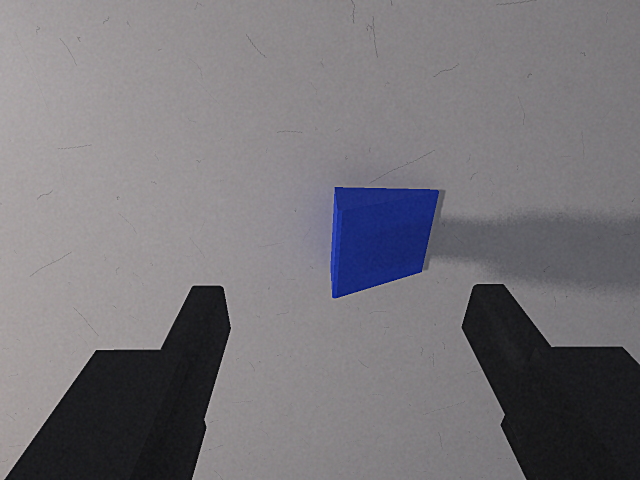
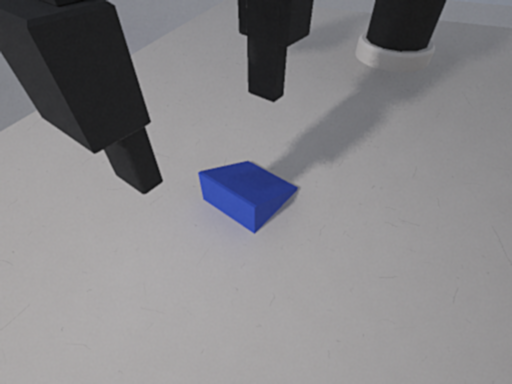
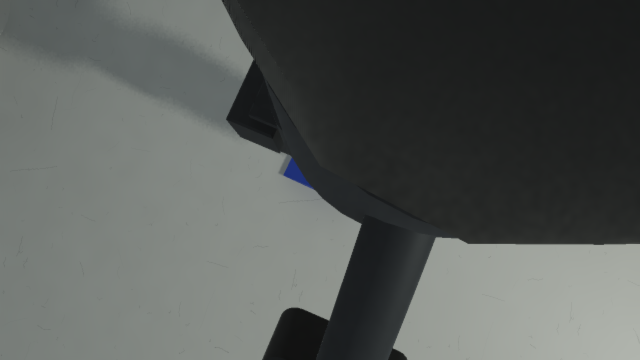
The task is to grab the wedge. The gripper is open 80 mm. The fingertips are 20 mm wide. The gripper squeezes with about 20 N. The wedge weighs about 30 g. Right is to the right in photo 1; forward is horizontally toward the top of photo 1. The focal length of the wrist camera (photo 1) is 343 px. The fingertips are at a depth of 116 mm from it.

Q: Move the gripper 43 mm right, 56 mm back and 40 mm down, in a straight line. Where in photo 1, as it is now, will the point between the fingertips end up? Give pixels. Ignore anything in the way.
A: (418, 335)

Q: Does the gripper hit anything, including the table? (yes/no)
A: no
